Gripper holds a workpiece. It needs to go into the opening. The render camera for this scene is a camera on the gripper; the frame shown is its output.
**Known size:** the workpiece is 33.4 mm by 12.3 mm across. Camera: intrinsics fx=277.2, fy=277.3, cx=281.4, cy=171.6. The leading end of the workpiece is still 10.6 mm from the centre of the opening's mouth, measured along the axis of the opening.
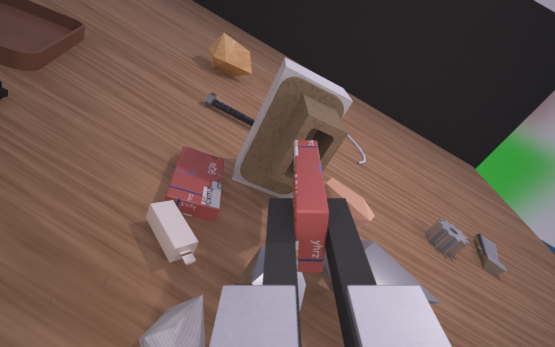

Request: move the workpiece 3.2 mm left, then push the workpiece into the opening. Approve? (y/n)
No. That move goes the wrong way. Tilt the workpiece's rear end 3° right, pivoting on its tip. Twist it 27° clockwise, as seen from its rear end. Shift the workpiece 3.2 mm right. Then slide it straight in.
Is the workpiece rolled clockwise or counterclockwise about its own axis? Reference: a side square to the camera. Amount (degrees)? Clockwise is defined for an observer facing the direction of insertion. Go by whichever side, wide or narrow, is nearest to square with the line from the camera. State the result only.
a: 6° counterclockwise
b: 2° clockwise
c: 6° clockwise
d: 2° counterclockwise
c
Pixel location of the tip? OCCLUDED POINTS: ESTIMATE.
(304, 166)
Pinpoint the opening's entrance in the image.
(308, 157)
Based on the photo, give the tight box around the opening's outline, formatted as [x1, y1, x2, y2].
[283, 126, 335, 184]
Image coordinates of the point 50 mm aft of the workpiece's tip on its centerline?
(308, 226)
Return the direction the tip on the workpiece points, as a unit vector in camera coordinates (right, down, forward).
[0.03, -0.52, 0.85]
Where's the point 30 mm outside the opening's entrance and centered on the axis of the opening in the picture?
(314, 185)
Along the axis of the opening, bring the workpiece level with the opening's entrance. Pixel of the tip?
(302, 157)
